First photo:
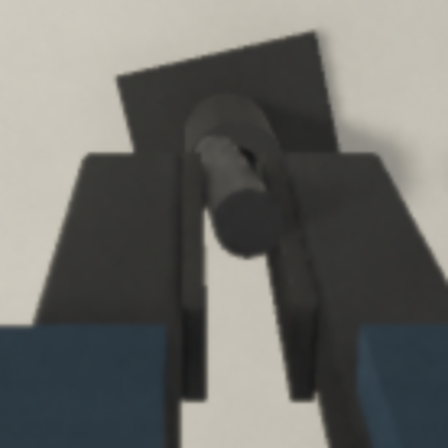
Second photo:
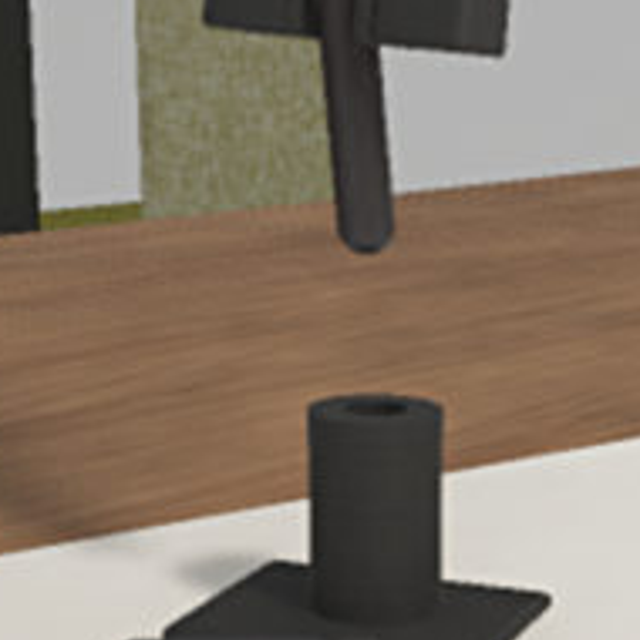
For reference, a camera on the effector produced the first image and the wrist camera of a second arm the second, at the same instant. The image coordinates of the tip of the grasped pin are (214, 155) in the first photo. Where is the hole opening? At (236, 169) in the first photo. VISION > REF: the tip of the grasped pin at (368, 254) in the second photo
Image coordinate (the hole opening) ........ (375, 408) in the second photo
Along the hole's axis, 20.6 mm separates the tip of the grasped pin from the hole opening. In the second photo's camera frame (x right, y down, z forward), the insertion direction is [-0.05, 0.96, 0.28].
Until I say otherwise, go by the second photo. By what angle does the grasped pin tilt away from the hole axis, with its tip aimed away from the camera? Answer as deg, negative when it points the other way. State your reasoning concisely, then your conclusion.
If it were straight, the grasped pin would be seen about 81° from end-on
It's seen about 76° from end-on
Its tail end leans 81 - 76 = 5° toward the camera, so its tip points away from the camera
=> 5
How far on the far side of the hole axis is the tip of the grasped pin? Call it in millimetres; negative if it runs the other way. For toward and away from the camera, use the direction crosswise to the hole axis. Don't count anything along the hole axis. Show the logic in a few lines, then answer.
The second photo: tip at (368, 254), hole at (375, 408)
The first photo: tip at (214, 155), hole at (236, 169)
Let g be the gap along the axis, d the offset away from the second photo's camera, and s the offset to the right in the second photo
s ≈ -0.8 mm
In the second photo it looks 18.1 mm out along the axis: 0.97 g + 0.22 d = 18.1
In the first photo it looks -2.8 mm out along the axis: 0.28 g + 0.9 d + 0.35 s = -2.8
Solving: g = 20.8 mm, d = -9.3 mm
=> -9.3
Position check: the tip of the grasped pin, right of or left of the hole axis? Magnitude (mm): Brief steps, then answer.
Tip at (368, 254), hole at (375, 408)
Gap along the axis ≈ 20.6 mm
Pushed straight in, it lands at (368, 425)
Its miss has a component of 6.8 px left
Scale that way ≈ 8.32 px/mm
Offset = 6.8 / 8.32 = 0.8 mm
=> left, 0.8 mm
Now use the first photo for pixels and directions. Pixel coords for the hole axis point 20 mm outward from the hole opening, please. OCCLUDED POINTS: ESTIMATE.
(245, 205)
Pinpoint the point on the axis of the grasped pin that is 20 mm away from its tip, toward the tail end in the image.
(225, 176)
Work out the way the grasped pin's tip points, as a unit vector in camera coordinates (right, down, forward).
[-0.04, -0.08, 1.00]
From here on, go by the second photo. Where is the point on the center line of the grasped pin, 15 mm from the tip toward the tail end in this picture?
(357, 126)
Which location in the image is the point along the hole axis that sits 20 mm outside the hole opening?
(375, 248)
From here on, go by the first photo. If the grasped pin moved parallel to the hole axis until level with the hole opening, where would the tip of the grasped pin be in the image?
(209, 124)
